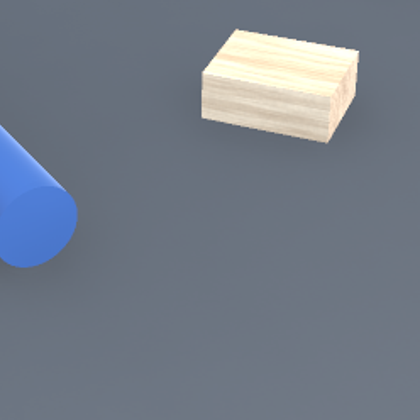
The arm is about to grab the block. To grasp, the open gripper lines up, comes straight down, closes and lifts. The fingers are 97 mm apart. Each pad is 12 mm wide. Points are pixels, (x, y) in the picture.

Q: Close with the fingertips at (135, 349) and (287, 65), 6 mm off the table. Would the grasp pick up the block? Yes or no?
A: No
